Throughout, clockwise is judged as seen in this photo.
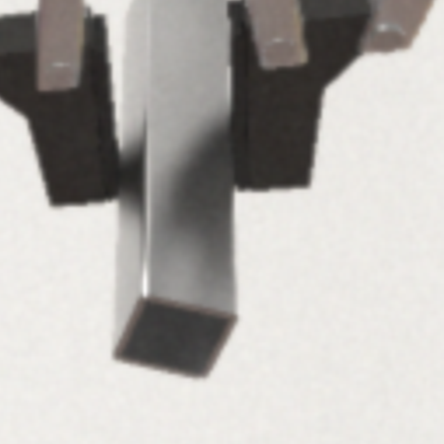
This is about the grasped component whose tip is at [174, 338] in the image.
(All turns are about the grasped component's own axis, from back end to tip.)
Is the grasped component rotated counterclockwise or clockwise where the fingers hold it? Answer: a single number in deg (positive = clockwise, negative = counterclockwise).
21
